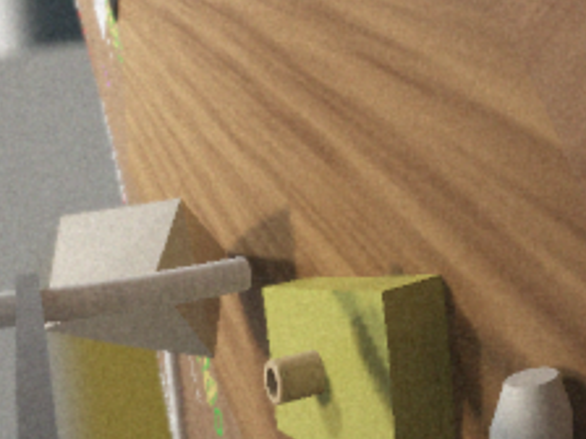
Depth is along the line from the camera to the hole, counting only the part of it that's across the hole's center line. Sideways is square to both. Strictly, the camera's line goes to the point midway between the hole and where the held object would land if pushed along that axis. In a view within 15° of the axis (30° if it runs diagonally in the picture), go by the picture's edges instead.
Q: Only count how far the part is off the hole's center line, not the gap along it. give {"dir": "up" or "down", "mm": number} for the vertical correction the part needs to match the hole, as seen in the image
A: {"dir": "down", "mm": 26}

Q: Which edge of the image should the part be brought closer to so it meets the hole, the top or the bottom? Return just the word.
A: bottom

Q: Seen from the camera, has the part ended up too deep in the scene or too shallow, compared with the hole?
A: Too shallow

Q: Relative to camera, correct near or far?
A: Far

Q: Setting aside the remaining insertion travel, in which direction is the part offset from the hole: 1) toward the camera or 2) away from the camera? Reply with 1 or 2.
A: 1

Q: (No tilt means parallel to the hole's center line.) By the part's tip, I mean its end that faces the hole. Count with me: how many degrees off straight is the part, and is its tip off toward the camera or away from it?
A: 4 degrees, away from the camera.
